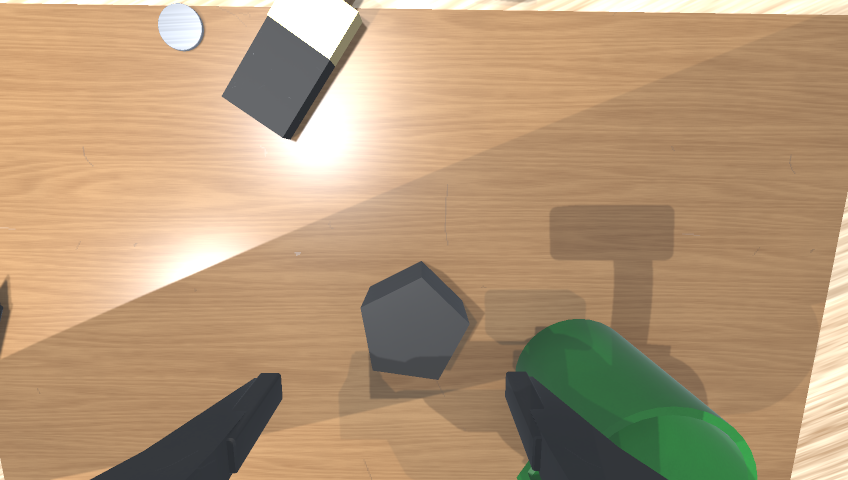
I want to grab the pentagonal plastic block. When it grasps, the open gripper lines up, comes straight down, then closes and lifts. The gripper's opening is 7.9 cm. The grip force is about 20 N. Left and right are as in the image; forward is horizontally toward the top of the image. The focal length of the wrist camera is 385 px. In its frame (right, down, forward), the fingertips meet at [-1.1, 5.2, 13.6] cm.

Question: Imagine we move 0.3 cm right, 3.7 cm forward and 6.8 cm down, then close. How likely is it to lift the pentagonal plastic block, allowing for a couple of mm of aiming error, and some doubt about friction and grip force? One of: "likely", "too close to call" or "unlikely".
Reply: unlikely
